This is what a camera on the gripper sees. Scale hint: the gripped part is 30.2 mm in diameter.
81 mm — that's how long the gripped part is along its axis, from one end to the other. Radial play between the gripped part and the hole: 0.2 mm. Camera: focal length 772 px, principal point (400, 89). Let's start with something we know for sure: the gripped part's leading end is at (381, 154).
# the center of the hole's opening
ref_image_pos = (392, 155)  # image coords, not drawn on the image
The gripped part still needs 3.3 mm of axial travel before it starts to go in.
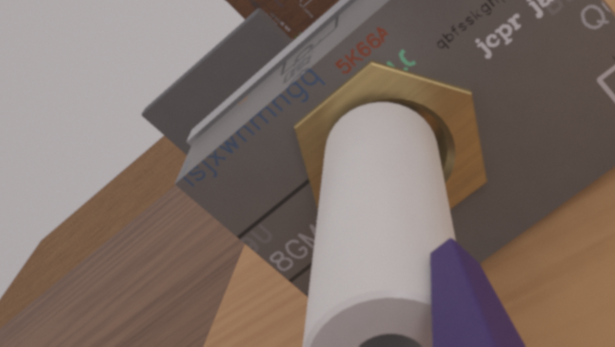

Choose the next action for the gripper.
Tilt the gripped part's tail end 2° further from the camera, pivoting on its tip. Move the gripped part 3 mm to the right and 2 mm further from the camera. Then slide it straight in.
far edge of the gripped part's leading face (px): (383, 203)
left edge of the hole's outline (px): (336, 158)
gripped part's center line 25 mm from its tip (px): (383, 201)
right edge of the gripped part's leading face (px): (437, 151)
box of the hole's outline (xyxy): [337, 105, 448, 203]
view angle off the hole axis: 29°
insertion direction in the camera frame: [-0.04, -0.40, 0.91]
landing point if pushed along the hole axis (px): (381, 148)
